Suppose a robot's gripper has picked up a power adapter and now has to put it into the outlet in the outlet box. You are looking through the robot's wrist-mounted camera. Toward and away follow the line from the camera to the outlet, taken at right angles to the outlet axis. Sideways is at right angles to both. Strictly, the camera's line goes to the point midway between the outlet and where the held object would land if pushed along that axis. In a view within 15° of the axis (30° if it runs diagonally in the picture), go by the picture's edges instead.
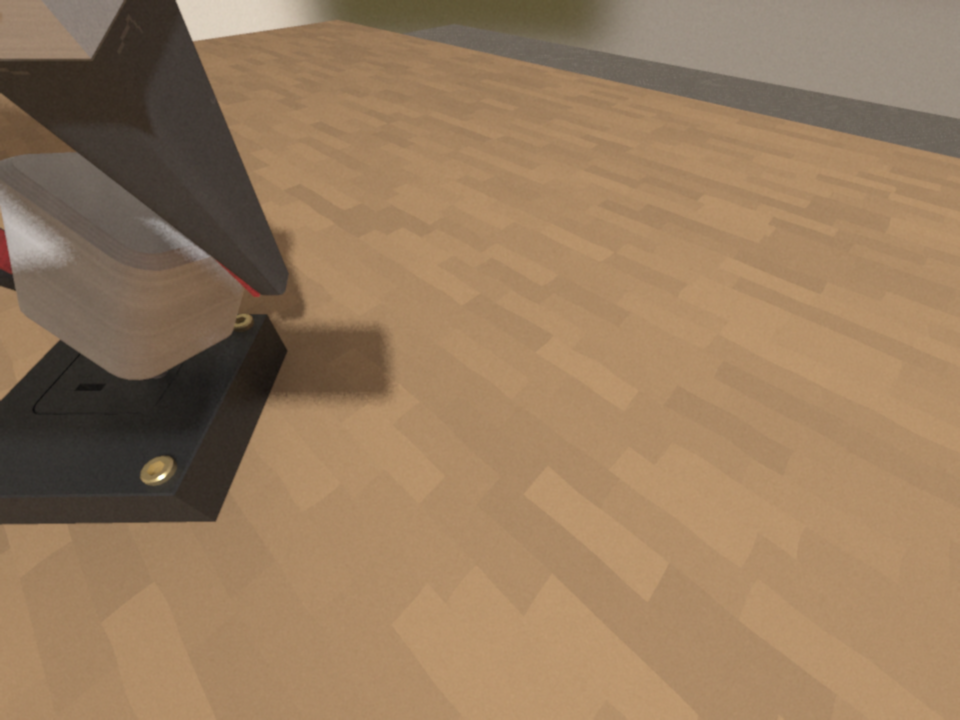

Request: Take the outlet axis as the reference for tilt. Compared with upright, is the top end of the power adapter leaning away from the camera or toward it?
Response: toward
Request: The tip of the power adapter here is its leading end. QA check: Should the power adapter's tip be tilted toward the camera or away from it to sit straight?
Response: The tip should be tilted 24° toward the camera.
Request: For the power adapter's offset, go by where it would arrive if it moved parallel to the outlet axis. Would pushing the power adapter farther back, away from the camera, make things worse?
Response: No
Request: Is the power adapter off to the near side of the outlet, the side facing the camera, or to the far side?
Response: near
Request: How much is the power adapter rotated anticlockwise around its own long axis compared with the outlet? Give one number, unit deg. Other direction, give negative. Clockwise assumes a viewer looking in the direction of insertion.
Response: -22
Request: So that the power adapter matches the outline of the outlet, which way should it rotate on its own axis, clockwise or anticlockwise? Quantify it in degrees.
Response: 22° anticlockwise
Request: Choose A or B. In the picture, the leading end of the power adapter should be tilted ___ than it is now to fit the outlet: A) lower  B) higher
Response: B
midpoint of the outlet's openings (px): (122, 369)
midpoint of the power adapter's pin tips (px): (137, 360)
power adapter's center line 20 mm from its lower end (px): (141, 309)
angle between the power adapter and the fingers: 41°
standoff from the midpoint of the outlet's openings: 3.9 mm
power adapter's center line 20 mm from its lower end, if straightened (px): (80, 305)
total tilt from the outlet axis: 34°
